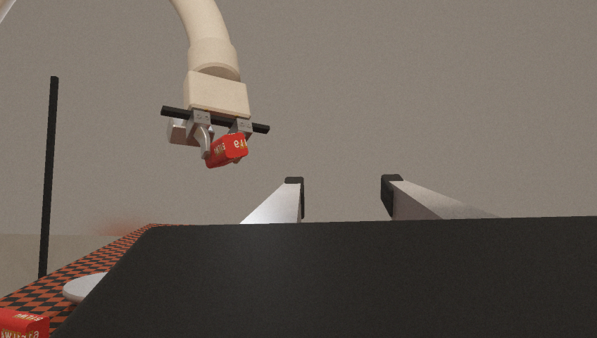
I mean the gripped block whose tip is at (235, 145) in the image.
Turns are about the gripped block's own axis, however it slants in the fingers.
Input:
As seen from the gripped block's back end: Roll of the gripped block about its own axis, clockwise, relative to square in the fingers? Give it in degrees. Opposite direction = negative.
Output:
18
